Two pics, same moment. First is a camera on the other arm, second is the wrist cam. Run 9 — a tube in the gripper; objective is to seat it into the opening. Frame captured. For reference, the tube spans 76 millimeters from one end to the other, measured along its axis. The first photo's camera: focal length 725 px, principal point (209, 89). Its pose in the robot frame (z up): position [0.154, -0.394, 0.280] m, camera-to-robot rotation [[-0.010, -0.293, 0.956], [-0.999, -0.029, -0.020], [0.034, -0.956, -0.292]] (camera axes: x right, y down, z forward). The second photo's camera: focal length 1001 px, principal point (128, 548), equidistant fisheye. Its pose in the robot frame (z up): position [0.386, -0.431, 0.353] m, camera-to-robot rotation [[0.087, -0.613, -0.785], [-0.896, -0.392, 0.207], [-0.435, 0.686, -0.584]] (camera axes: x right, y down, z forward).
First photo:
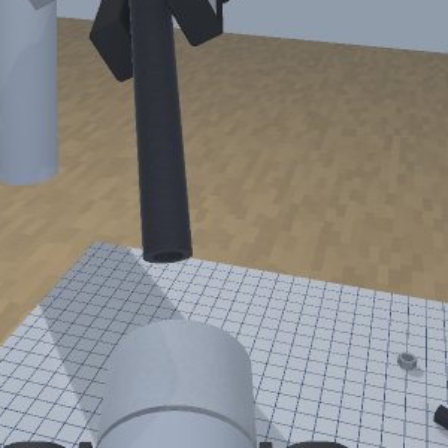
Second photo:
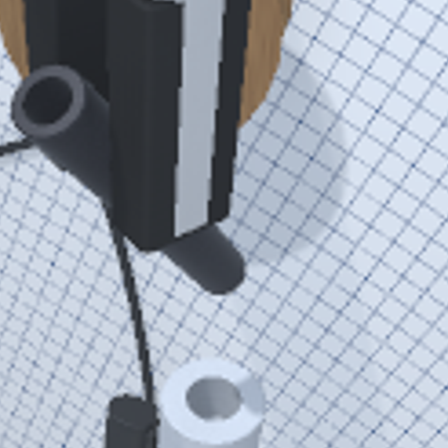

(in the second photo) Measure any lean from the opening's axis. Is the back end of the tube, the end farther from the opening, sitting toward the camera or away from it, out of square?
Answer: Toward the camera
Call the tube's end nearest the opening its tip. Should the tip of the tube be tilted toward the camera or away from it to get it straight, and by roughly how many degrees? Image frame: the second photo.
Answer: Toward the camera, 30°
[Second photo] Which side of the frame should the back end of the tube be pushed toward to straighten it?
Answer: Right
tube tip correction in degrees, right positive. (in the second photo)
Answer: -16
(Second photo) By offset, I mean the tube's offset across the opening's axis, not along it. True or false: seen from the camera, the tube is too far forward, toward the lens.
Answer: False
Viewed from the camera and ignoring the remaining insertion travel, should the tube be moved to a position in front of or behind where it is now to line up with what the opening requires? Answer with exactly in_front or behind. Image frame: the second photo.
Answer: in_front
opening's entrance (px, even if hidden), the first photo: (180, 369)
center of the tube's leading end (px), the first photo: (167, 256)
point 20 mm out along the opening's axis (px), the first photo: (183, 277)
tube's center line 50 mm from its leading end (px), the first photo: (152, 38)
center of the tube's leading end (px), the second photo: (220, 270)
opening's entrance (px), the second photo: (213, 398)
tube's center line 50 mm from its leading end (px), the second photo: (127, 176)
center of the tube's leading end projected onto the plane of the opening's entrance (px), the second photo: (209, 374)
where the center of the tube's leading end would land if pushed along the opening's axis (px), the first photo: (158, 393)
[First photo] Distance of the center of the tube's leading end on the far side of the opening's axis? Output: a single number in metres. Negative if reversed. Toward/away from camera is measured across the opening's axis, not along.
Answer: 0.0055
